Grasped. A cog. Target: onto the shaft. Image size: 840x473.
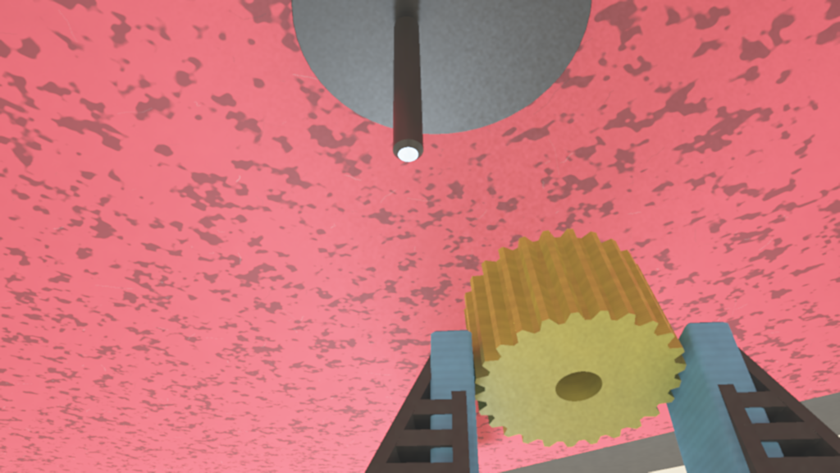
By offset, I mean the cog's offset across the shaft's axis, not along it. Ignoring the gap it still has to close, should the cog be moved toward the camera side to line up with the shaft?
Yes
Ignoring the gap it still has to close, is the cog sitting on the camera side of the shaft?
No
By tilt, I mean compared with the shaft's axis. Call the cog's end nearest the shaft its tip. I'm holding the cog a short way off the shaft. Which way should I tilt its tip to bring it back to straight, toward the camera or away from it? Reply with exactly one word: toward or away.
toward
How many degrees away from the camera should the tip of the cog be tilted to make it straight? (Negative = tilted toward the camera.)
-18°
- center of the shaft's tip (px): [408, 154]
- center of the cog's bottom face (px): [551, 300]
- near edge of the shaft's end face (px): [406, 147]
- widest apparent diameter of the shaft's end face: 20 px
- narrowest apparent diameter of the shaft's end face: 14 px
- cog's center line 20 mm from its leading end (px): [578, 385]
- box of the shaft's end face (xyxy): [398, 147, 418, 161]
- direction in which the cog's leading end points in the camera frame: [-0.02, -0.59, 0.81]
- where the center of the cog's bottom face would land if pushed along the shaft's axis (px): [525, 159]
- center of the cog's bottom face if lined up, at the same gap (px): [410, 297]
